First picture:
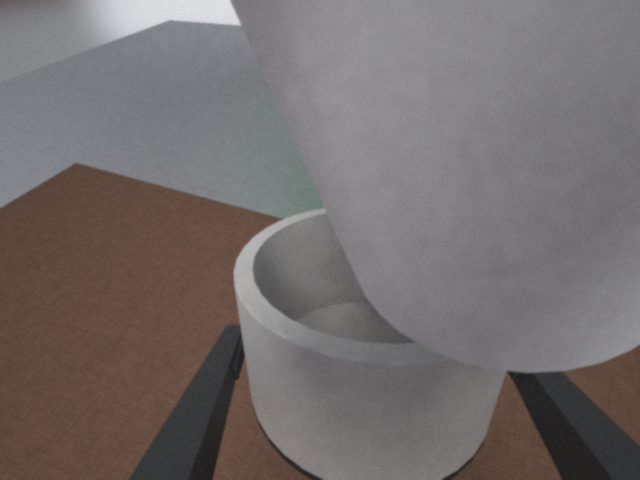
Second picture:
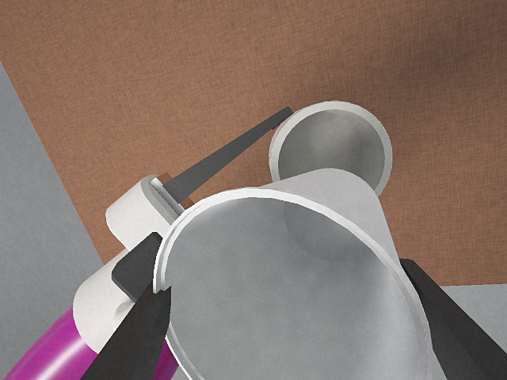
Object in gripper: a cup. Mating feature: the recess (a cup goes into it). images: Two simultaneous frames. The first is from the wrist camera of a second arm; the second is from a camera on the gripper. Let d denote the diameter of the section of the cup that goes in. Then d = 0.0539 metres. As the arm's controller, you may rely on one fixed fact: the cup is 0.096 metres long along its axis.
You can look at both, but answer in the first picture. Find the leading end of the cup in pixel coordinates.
(492, 233)

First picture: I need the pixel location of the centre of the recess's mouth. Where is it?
(374, 257)

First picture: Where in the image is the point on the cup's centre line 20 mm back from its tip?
(502, 141)

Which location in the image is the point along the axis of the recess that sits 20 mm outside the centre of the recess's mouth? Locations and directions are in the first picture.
(378, 182)

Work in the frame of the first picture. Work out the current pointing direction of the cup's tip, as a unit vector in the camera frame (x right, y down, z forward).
[0.25, 0.68, 0.69]

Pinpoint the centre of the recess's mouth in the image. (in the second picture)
(331, 164)

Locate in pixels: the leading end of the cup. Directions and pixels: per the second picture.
(329, 216)

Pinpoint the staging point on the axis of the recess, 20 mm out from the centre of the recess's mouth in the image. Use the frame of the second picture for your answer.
(340, 169)

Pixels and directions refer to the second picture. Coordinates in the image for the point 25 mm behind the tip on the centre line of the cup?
(320, 232)

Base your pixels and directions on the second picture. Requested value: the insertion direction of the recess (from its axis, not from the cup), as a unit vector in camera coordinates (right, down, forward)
[0.03, -0.23, 0.97]

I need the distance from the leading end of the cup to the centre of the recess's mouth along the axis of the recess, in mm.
16.3

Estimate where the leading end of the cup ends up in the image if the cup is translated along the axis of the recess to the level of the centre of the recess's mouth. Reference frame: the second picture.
(323, 207)

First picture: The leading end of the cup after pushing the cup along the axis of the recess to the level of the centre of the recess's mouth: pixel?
(475, 302)

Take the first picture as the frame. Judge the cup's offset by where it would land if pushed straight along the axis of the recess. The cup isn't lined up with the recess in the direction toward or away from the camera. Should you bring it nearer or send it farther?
Farther

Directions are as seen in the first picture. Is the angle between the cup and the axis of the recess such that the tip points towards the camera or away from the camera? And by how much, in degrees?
21° away

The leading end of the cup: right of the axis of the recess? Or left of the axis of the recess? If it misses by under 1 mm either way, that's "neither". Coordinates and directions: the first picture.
right

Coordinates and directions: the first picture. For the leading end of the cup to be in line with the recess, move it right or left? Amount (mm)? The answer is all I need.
23.8 mm left

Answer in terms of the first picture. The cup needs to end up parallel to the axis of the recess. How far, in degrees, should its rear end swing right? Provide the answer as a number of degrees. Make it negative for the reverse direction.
8

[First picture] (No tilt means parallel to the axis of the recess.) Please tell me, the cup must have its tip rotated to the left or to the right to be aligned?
To the left.

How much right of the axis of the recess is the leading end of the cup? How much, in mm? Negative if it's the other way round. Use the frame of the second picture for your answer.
-3.0
